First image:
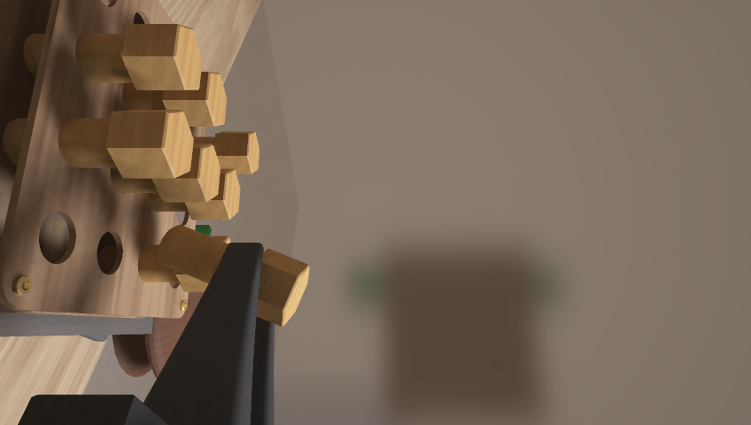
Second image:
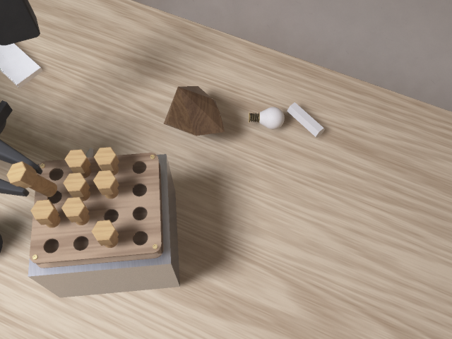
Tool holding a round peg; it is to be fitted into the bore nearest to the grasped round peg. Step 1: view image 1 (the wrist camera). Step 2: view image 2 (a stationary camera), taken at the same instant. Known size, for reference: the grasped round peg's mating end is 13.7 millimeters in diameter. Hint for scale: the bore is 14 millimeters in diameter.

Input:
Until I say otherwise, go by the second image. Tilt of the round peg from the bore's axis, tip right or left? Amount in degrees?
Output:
right, 22°
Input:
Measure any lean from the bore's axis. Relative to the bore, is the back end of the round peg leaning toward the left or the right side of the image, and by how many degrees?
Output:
Toward the left side, 22 degrees
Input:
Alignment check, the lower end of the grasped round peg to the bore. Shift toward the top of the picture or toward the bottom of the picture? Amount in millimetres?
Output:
up, 1 mm
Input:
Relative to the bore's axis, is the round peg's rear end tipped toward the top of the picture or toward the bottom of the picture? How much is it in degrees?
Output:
down, 2°
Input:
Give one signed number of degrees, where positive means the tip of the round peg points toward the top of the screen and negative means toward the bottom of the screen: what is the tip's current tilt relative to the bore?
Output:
2
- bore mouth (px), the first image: [110, 252]
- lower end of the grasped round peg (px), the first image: [170, 243]
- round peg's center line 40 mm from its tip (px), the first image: [283, 290]
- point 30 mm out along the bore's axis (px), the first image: [205, 252]
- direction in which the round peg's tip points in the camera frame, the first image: [-0.93, -0.36, 0.09]
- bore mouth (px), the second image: [54, 196]
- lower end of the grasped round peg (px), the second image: [51, 190]
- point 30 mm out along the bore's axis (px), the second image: [43, 183]
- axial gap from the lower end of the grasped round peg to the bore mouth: 18 mm
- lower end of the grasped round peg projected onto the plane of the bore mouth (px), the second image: [57, 197]
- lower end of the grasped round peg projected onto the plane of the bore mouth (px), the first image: [114, 243]
